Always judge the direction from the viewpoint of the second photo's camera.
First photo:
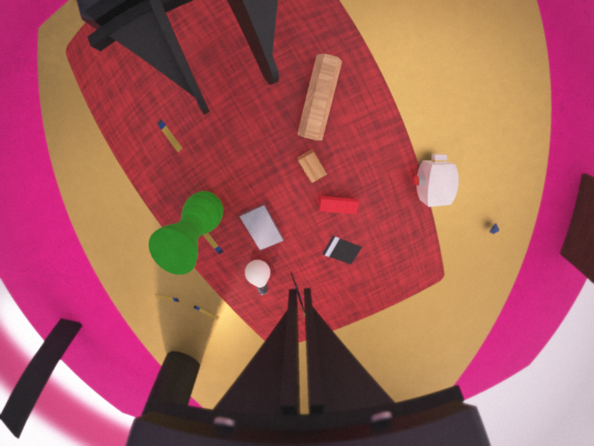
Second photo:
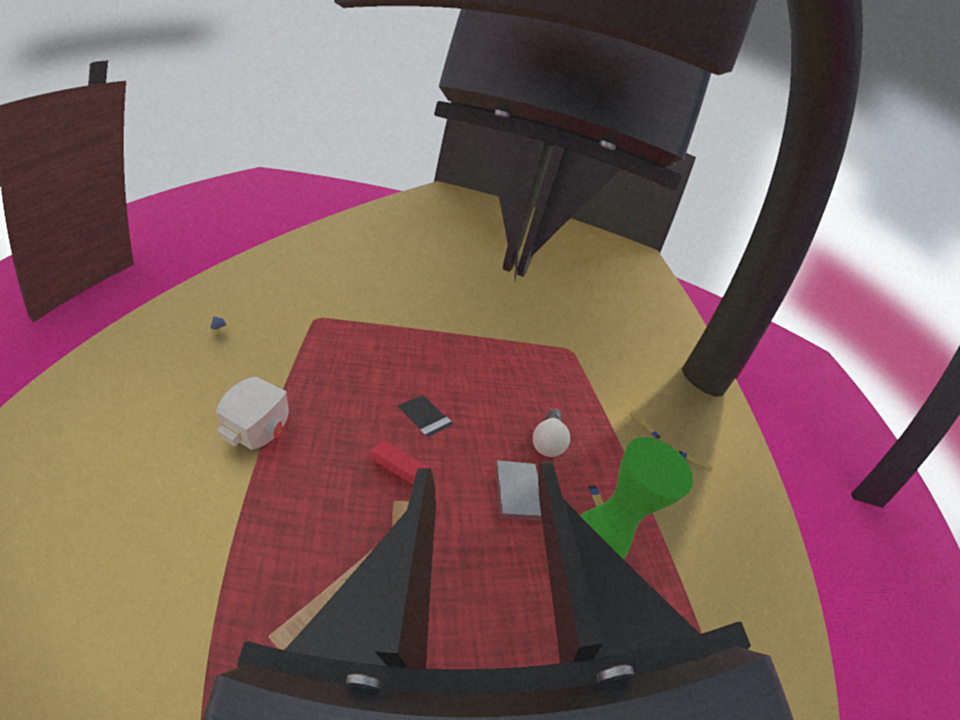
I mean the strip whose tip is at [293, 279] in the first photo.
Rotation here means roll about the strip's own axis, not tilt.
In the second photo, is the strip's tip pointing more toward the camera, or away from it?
Toward
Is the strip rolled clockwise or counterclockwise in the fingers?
Counterclockwise
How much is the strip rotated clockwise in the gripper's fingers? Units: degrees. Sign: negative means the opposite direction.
-15
